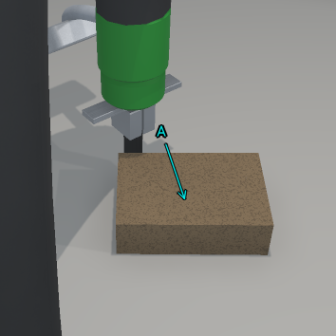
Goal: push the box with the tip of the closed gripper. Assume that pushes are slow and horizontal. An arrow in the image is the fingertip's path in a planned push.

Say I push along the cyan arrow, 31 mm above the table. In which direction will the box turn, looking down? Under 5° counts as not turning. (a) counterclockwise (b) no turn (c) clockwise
a
